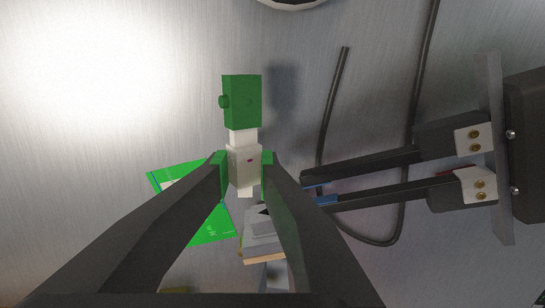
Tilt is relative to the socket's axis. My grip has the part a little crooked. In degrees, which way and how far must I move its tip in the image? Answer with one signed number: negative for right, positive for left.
-14°
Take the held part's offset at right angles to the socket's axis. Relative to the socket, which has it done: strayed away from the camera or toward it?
toward
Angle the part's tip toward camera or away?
away
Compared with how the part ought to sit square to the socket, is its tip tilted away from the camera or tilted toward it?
Toward it
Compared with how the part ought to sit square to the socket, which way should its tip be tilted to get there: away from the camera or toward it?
Away from the camera
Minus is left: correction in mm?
10.2 mm
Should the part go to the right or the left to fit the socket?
It should go to the right.
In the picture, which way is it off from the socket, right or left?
left
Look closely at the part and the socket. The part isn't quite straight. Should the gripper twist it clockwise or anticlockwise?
clockwise
